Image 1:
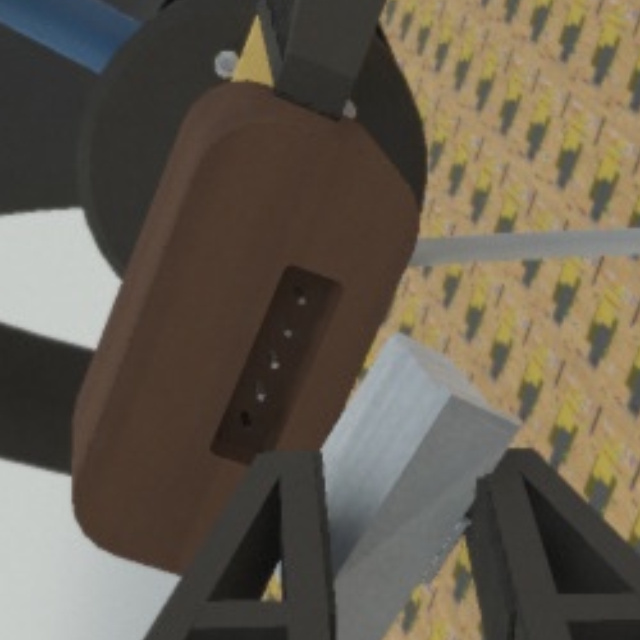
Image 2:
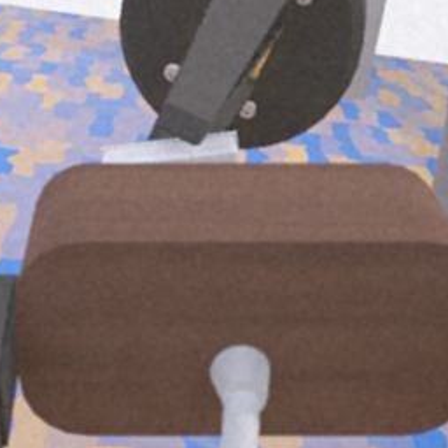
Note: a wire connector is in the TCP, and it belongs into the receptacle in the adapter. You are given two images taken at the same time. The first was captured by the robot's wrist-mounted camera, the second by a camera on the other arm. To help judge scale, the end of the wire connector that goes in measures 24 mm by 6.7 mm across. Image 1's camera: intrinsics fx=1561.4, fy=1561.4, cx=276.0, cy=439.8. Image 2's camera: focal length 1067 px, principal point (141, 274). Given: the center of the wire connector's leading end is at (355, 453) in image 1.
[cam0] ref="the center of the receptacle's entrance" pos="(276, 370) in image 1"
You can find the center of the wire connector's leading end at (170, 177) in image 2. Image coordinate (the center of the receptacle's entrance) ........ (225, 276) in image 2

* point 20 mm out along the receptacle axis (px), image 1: (297, 436)
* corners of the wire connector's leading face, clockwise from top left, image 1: (392, 328), (453, 357), (320, 569), (260, 545)
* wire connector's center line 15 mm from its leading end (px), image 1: (403, 535)
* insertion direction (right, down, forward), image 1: [-0.11, -0.39, 0.92]
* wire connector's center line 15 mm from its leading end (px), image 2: (170, 158)
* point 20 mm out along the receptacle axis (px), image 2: (216, 219)
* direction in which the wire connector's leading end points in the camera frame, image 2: [-0.03, 0.32, -0.95]
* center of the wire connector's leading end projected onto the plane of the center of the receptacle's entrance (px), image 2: (176, 278)
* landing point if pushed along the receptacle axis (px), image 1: (301, 317)
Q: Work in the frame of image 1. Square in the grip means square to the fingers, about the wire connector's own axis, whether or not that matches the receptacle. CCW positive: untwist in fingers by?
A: +31°
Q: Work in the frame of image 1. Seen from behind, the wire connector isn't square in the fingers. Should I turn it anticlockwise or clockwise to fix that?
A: anticlockwise
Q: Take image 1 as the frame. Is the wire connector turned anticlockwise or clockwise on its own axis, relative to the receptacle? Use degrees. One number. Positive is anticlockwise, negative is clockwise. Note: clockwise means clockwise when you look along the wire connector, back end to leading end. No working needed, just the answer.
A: -7
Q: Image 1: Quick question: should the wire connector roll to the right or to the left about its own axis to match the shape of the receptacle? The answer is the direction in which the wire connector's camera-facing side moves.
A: left
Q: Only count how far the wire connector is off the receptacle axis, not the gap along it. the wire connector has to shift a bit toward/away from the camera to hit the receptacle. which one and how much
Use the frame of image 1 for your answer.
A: away, 5.0 mm
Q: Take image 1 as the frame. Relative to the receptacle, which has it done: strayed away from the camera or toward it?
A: toward
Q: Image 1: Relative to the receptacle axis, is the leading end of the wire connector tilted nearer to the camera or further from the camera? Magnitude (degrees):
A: nearer, 6°
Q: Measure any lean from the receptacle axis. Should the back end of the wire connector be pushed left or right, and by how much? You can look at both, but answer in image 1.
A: Left, 5°
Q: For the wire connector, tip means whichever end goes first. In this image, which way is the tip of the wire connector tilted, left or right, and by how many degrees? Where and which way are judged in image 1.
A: Left, 5 degrees
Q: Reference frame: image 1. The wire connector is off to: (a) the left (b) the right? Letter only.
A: b
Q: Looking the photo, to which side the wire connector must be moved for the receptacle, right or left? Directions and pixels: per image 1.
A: Left
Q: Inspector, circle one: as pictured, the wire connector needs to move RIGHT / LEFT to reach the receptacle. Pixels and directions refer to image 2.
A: Right
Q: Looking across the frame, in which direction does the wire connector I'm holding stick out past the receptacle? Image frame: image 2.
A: To the left.
